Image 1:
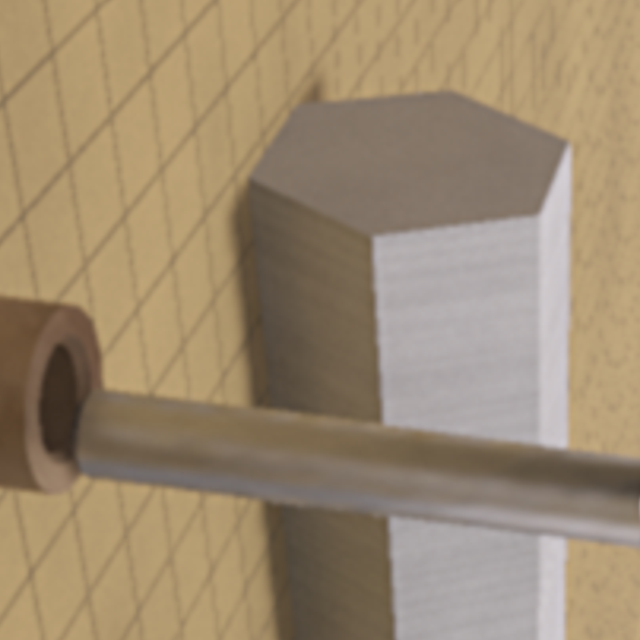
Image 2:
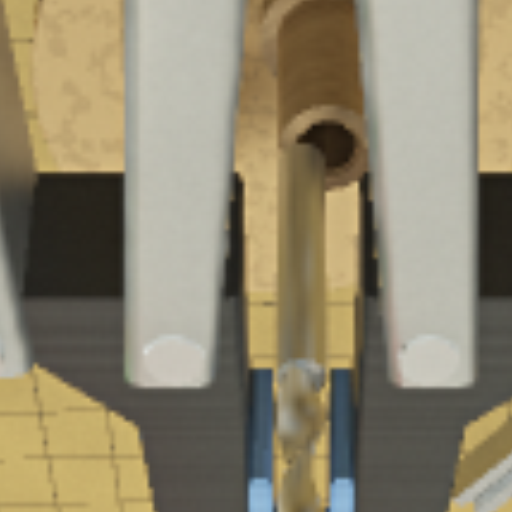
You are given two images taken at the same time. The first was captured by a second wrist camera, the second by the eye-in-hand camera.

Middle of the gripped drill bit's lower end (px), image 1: (84, 432)
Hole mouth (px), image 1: (65, 400)
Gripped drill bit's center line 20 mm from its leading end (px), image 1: (418, 474)
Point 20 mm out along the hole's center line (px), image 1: (406, 443)
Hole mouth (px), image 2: (327, 149)
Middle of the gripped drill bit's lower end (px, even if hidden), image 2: (301, 160)
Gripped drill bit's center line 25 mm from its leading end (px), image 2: (301, 316)
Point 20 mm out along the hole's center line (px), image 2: (333, 269)
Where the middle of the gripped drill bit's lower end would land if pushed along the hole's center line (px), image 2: (301, 158)
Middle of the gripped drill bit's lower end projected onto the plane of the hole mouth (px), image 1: (81, 431)

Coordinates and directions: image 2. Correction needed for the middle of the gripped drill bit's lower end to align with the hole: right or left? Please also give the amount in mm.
3.1 mm right

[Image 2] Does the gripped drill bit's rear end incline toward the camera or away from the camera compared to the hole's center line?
Away

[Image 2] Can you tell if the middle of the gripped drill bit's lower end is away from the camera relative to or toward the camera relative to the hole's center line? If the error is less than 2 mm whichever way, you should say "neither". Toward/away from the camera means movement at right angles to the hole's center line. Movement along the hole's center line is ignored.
neither

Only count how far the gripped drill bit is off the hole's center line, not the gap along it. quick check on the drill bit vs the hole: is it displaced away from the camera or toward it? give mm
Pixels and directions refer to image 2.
away from the camera, 1.1 mm

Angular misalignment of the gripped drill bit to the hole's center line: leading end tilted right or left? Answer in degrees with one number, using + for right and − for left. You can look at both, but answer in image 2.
1

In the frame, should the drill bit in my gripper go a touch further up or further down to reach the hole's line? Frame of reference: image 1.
up
